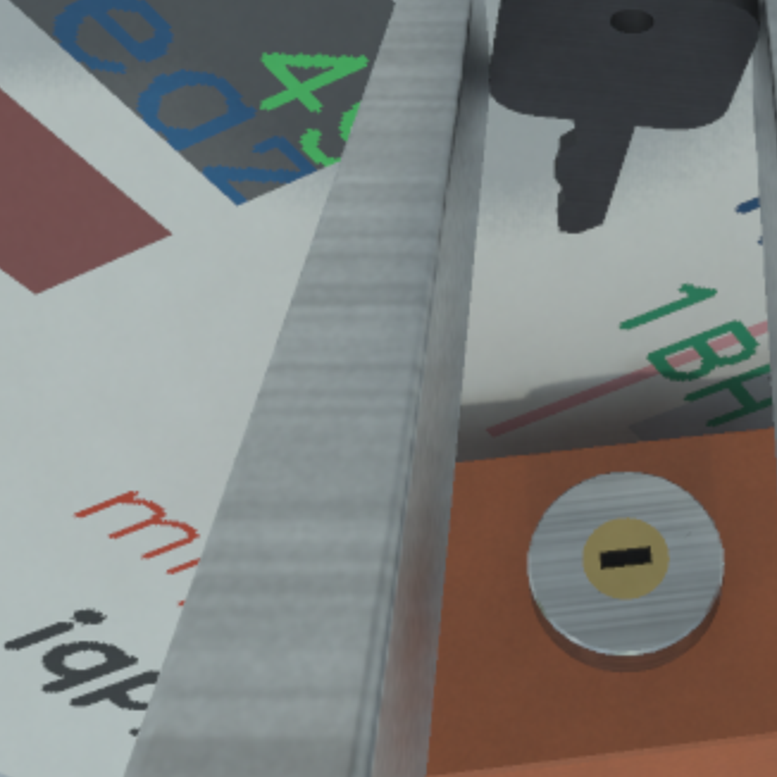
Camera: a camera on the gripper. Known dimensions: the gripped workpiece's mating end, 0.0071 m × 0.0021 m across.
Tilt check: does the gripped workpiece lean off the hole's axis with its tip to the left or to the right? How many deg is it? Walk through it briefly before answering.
Tip at (568, 224)
30 mm back along its center line: (606, 94)
If it were straight, that would be at (558, 34)
The difference has a component of 46.3 px to the right
At about 10.0 px/mm, that's 46.3 / 10.0 = 4.6 mm
Its back end leans asin(4.6 / 30) = 9° that way, so its tip points to the left
Answer: Left, 9 degrees
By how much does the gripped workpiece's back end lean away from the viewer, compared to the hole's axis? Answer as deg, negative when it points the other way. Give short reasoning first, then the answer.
Tip at (568, 224)
30 mm back along its center line: (606, 94)
If it were straight, that would be at (558, 34)
The difference has a component of 52.0 px toward the viewer
At about 6.99 px/mm, that's 52.0 / 6.99 = 7.4 mm
Its back end leans asin(7.4 / 30) = 14° that way, so its tip points away from the viewer
Answer: -14
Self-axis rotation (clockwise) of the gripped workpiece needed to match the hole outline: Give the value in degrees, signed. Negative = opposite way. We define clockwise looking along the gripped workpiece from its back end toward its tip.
-7
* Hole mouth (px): (625, 557)
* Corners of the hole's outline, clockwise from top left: (598, 552), (650, 546), (652, 563), (600, 569)
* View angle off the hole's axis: 28 degrees
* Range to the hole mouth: 24.4 cm
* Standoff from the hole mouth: 78.8 mm
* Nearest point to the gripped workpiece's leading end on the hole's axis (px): (619, 219)
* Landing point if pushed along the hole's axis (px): (586, 562)
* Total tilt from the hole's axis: 17 degrees
